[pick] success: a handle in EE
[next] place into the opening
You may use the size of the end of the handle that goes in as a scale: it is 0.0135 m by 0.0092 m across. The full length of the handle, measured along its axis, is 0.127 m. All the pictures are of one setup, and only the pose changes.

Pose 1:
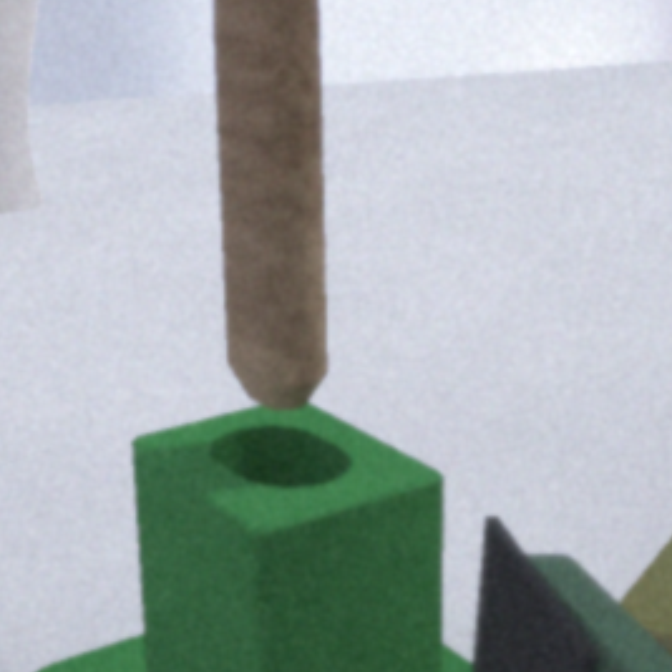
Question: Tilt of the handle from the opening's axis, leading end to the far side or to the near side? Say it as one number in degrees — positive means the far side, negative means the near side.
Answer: 0

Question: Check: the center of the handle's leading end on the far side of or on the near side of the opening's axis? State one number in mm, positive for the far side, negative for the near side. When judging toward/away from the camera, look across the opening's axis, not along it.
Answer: 0.0

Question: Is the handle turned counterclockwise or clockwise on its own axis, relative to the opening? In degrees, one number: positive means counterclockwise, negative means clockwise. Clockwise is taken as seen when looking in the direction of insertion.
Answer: 0

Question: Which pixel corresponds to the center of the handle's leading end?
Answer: (277, 398)

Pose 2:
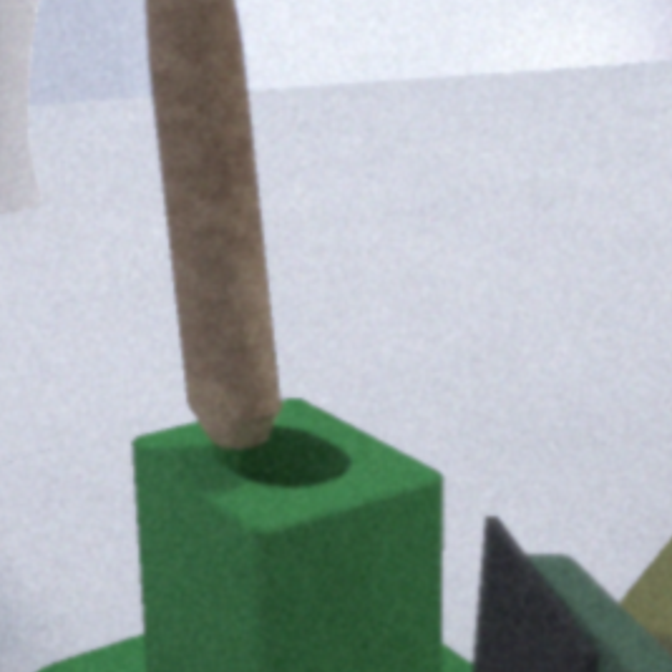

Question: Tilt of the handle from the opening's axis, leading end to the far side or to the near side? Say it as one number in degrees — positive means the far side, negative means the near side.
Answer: -7

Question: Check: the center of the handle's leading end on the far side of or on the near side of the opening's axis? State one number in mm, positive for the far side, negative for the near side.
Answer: -2.9

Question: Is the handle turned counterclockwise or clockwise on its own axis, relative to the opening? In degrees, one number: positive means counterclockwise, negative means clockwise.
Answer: -8

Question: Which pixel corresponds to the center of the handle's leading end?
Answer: (237, 437)

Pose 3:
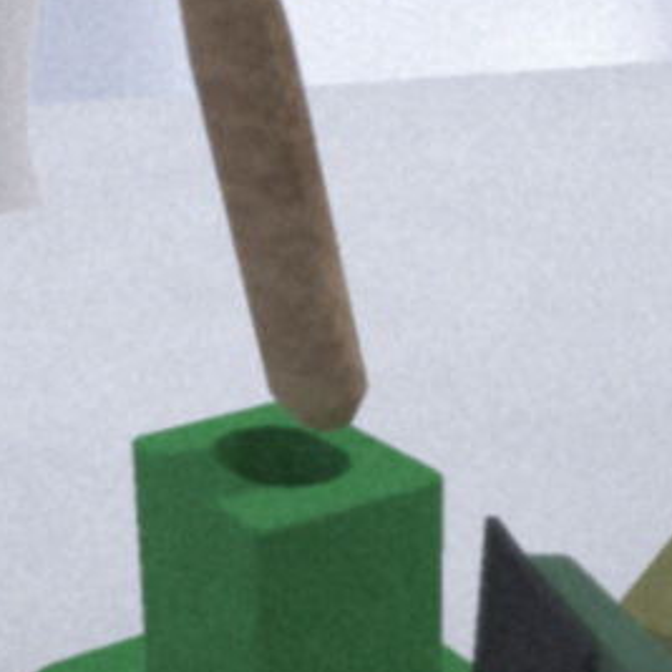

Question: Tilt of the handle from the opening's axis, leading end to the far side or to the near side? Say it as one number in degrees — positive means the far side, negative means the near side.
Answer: +5

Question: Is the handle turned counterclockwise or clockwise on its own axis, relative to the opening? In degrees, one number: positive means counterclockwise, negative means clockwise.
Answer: 0

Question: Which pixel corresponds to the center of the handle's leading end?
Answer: (324, 416)

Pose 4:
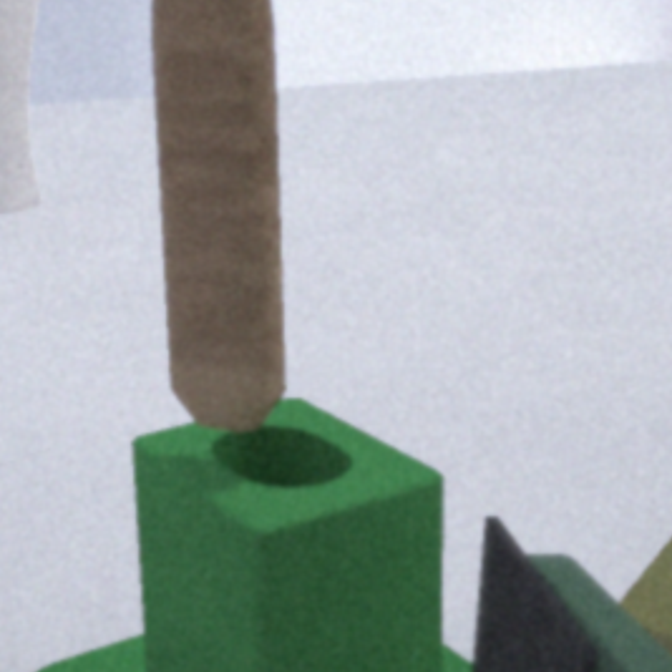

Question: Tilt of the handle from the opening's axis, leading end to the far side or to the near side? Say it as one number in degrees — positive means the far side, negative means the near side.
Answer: 0

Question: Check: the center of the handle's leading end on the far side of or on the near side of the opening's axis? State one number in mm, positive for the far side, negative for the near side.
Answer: -3.2

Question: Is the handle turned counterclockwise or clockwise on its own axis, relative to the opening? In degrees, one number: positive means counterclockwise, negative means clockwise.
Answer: +38

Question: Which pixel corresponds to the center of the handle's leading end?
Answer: (228, 420)

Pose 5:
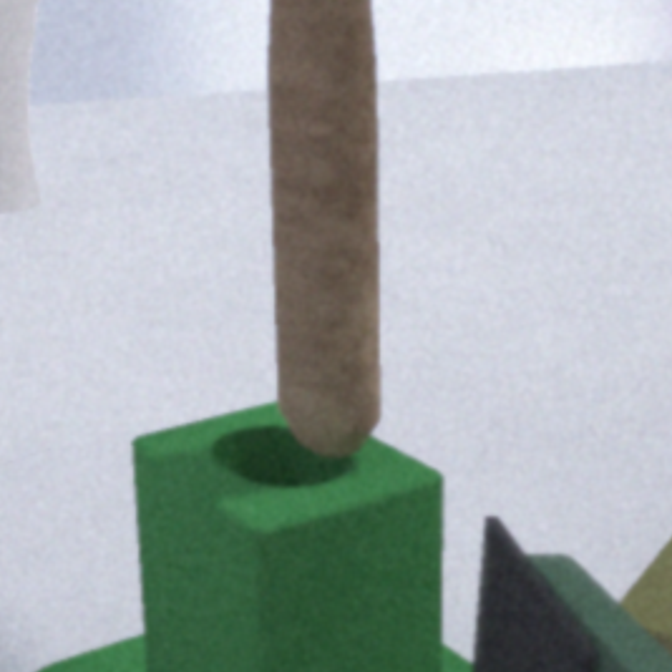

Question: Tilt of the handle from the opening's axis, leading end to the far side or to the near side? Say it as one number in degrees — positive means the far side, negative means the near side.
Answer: 0

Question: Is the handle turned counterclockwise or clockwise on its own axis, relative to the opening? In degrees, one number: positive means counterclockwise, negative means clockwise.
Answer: +1

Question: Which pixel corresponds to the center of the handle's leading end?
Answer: (329, 443)
